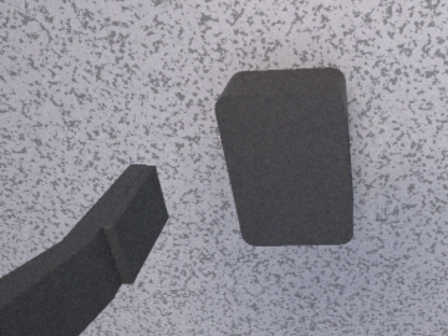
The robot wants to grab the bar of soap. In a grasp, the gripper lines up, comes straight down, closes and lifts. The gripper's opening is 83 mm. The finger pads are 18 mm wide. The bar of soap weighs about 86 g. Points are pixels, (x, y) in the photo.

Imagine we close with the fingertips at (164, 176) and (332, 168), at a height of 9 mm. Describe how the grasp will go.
A finger hits the bar of soap on the way in.
